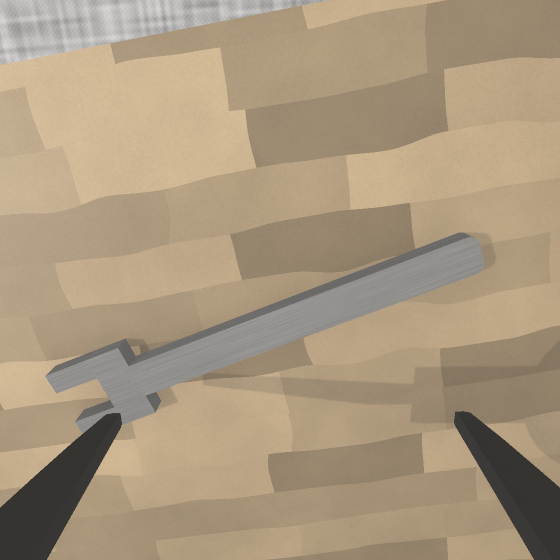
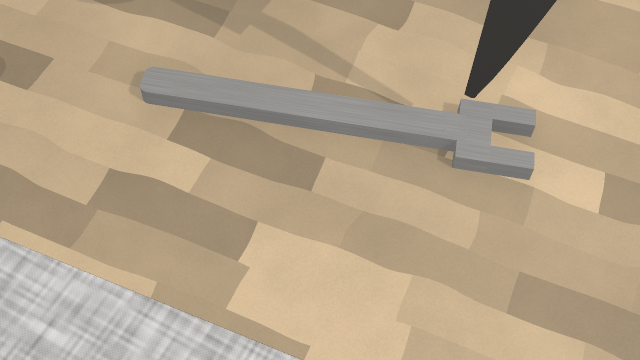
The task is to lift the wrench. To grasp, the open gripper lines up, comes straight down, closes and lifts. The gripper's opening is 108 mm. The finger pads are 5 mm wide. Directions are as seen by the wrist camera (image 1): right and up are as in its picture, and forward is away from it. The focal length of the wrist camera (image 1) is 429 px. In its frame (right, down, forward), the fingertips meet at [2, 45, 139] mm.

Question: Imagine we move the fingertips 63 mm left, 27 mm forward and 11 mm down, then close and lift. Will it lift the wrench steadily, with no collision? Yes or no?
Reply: No

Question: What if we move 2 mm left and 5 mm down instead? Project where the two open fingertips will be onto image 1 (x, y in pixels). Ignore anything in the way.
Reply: [116, 433] and [449, 432]

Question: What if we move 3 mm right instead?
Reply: [129, 418] and [463, 416]

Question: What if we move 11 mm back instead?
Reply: [108, 429] and [469, 428]
